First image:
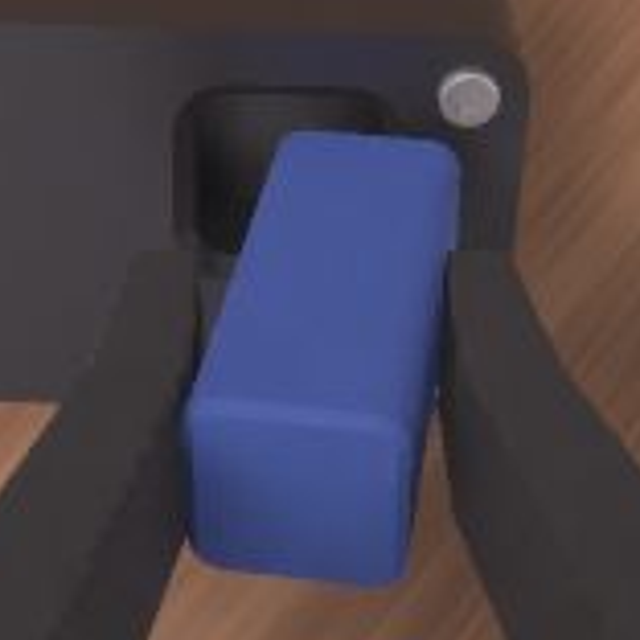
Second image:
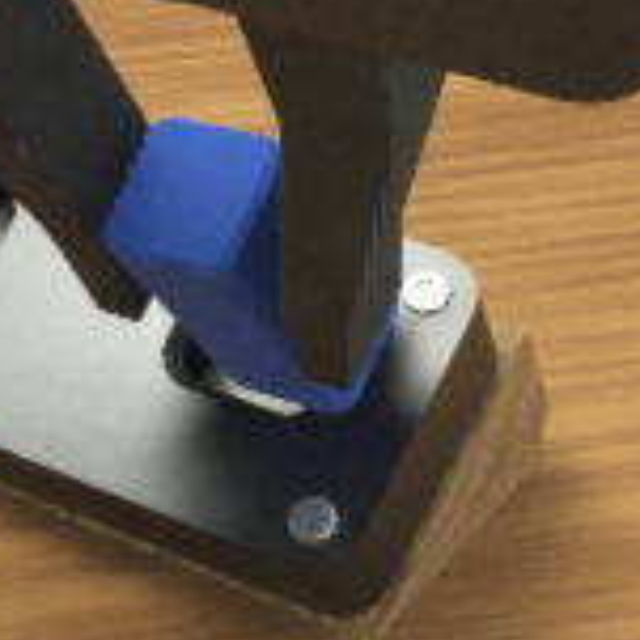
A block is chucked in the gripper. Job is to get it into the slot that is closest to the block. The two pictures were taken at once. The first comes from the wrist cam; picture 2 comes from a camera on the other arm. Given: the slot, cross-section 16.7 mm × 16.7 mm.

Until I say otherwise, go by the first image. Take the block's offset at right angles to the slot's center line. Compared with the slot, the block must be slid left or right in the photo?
Left
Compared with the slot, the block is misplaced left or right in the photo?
Right
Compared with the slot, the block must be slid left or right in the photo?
Left
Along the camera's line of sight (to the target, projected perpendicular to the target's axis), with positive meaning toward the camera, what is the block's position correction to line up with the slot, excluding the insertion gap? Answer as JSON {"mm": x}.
{"mm": 0.8}
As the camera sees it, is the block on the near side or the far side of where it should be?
the far side
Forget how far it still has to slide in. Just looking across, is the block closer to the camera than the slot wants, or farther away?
farther away
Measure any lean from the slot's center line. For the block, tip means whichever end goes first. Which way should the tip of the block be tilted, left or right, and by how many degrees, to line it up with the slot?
Left, 9.6 degrees
